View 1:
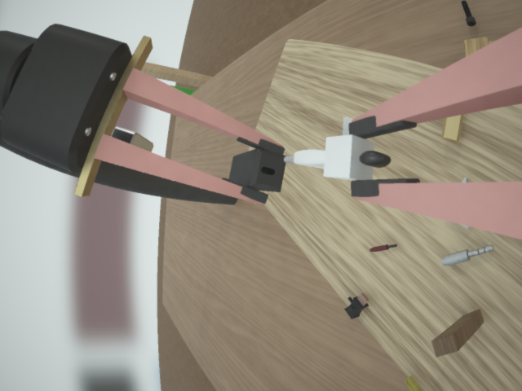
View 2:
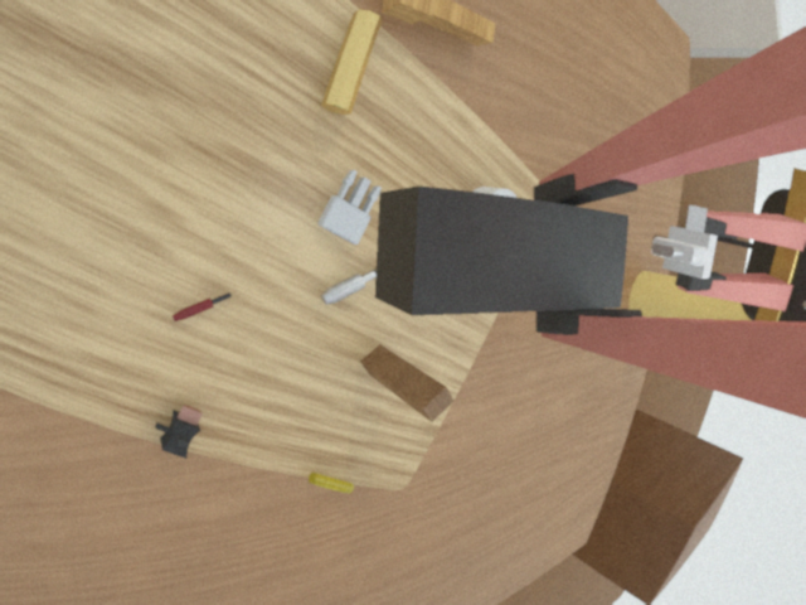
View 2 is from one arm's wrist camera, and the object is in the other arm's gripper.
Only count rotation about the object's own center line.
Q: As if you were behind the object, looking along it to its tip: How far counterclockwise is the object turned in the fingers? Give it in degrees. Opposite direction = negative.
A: -5
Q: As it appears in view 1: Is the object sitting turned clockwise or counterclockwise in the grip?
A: Clockwise
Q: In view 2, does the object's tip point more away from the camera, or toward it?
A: Toward
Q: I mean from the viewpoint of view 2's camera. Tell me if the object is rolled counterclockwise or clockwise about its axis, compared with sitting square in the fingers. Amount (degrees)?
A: Counterclockwise, 5°
